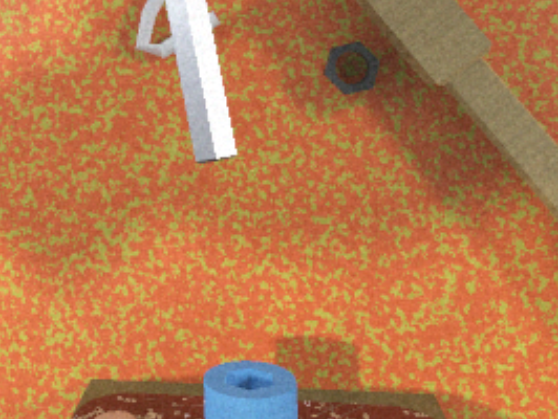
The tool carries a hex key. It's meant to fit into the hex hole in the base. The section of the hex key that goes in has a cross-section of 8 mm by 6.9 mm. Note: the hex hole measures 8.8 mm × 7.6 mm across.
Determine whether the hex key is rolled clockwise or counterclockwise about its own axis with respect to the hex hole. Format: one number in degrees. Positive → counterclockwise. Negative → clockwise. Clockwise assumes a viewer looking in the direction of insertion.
6
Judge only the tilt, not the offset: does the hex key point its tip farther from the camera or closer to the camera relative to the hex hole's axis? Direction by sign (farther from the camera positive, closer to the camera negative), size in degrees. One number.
-7
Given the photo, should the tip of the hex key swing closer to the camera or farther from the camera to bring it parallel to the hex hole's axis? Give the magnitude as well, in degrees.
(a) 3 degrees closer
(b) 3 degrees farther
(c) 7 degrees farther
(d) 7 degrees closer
c
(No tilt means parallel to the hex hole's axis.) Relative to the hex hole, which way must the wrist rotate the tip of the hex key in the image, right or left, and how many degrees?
Left, 9 degrees
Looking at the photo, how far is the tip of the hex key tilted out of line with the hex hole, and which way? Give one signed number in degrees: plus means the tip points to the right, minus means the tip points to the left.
9°
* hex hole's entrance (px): (249, 378)
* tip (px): (216, 160)
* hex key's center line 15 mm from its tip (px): (199, 73)
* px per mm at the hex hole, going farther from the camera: 2.6
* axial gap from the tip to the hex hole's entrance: 35 mm
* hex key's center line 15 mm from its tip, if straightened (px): (212, 71)
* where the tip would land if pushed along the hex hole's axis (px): (224, 376)
